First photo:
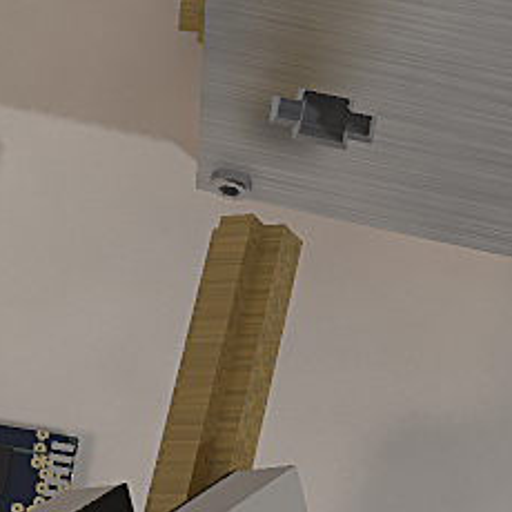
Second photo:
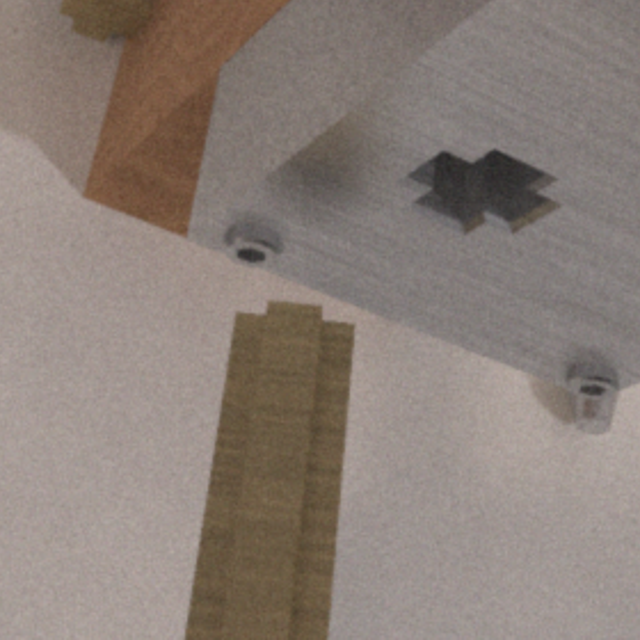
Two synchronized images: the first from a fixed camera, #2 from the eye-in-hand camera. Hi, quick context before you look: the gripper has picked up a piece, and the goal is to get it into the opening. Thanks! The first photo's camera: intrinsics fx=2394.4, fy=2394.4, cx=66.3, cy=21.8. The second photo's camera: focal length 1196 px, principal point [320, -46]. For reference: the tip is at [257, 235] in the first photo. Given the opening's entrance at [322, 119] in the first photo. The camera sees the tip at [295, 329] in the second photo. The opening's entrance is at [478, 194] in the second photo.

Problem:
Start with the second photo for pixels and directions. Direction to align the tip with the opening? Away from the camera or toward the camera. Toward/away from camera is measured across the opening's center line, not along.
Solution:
Toward
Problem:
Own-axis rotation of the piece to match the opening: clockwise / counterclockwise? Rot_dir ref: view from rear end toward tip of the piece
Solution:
Clockwise
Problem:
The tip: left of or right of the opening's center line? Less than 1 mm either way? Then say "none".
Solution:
Left
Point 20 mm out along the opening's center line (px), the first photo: [294, 244]
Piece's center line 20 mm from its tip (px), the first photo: [229, 357]
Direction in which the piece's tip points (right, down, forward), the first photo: [0.24, -0.83, 0.50]
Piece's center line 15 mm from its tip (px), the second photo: [277, 477]
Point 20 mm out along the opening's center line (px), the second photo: [474, 393]
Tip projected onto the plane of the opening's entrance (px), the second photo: [305, 252]
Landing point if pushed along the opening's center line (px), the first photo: [270, 183]
